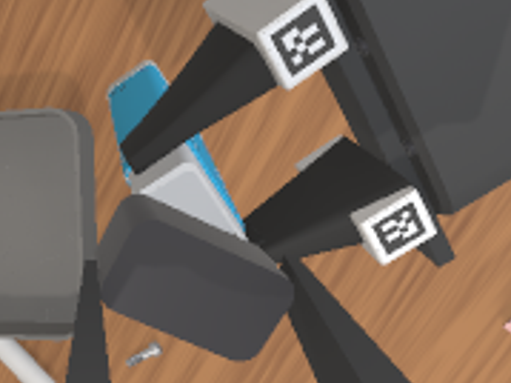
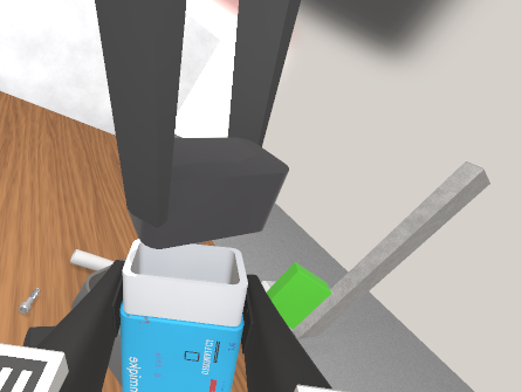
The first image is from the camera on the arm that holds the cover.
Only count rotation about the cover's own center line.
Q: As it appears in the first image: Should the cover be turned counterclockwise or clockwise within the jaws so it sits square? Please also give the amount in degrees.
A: Counterclockwise, 26°
